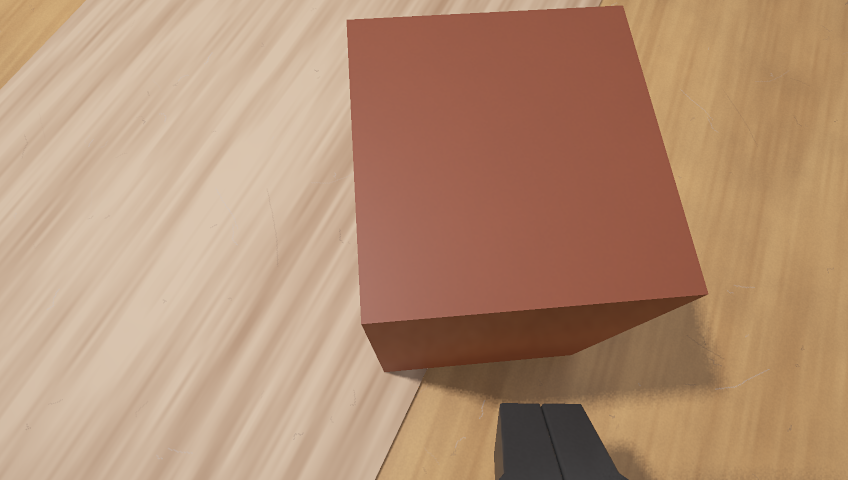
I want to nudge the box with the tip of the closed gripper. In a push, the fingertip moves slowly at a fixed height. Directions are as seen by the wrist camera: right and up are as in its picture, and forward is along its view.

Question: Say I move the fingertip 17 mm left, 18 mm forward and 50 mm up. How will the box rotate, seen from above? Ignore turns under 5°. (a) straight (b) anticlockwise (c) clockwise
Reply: c

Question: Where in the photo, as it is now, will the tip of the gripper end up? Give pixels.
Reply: (460, 225)

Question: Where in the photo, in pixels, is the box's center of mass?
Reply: (482, 221)

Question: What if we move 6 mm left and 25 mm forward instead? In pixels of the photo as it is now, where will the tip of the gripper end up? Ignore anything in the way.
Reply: (496, 397)

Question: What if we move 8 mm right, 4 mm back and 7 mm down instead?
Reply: (576, 468)

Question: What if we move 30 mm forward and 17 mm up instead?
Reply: (513, 336)
